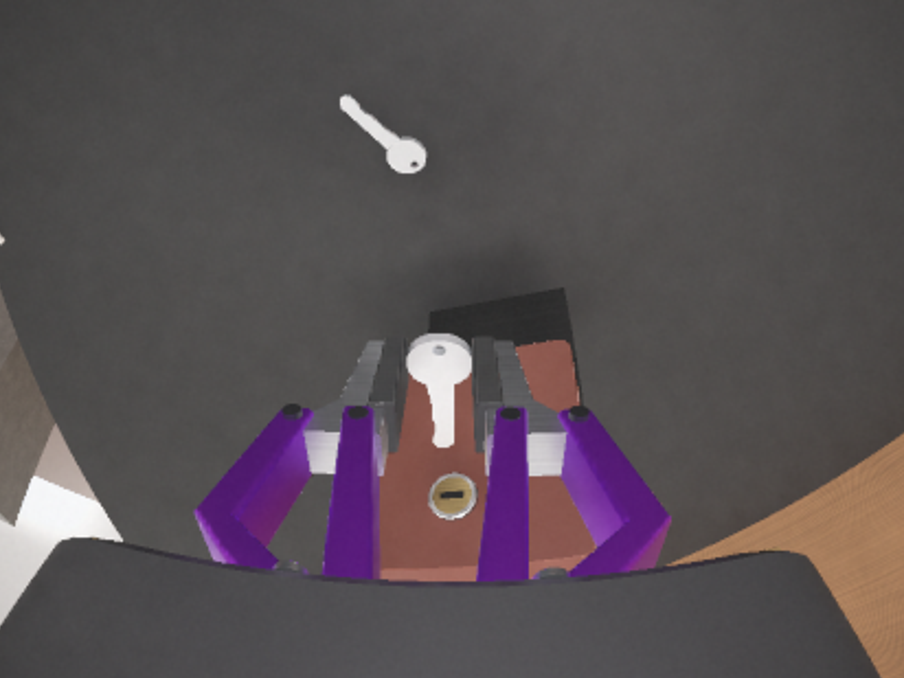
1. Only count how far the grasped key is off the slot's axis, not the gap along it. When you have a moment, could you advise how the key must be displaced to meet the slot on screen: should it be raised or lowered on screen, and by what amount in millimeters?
Lowered, 14 mm
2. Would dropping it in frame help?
Yes
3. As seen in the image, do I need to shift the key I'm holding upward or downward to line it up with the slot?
downward
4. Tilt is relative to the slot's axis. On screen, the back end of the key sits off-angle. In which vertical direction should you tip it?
Down
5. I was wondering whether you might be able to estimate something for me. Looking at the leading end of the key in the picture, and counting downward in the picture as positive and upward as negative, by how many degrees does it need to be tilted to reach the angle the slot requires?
-7°
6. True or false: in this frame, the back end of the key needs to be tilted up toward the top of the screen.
False
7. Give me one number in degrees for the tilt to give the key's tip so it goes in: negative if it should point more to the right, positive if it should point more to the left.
-16°
